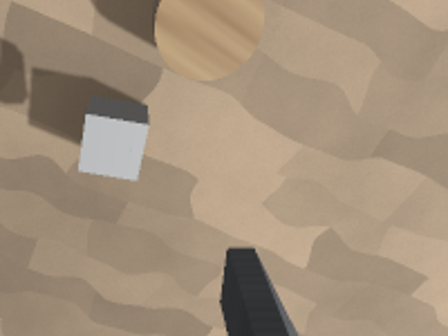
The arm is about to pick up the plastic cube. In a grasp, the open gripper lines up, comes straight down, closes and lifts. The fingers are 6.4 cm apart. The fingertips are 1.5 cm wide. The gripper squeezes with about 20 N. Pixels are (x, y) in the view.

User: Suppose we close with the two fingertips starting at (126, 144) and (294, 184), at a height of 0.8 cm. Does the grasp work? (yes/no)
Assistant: no
